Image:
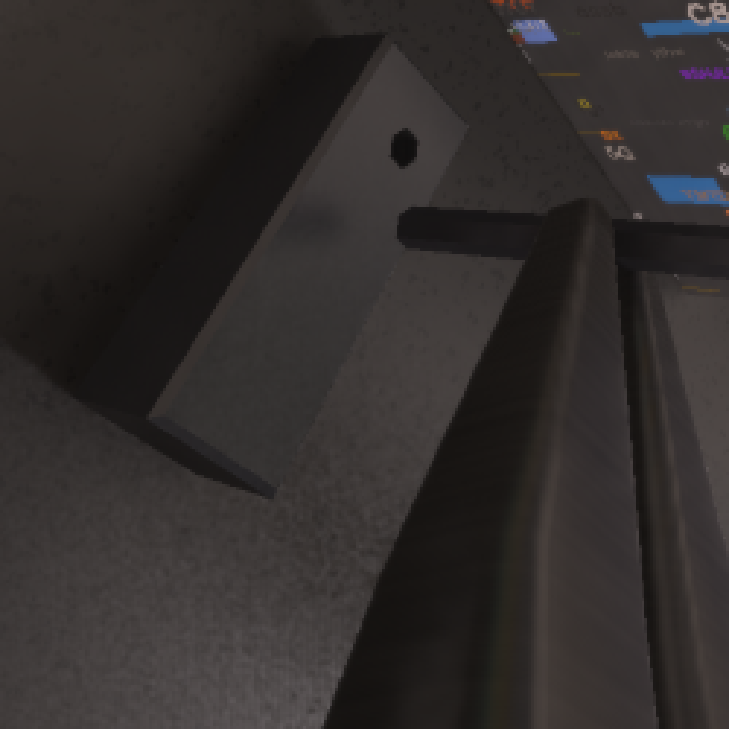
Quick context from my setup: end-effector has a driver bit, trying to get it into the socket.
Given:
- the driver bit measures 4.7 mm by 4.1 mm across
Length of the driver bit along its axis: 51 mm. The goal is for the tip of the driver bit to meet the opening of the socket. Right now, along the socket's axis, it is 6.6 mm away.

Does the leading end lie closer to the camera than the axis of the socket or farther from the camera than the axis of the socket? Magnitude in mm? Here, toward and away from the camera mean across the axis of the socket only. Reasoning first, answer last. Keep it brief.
Leading end at (408, 227), socket at (404, 148)
Gap along the axis ≈ 6.6 mm
Pushed straight in, it lands at (368, 224)
Its miss has a component of 28.2 px closer to the camera
Scale that way ≈ 6.15 px/mm
Offset = 28.2 / 6.15 = 4.6 mm
Answer: closer, 4.6 mm

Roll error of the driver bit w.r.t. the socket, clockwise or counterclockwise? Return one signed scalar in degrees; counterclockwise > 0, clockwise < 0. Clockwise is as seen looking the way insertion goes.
-1
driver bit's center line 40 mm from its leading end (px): (714, 251)
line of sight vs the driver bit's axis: 45 degrees
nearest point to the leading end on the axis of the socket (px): (443, 149)
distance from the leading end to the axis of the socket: 10.1 mm
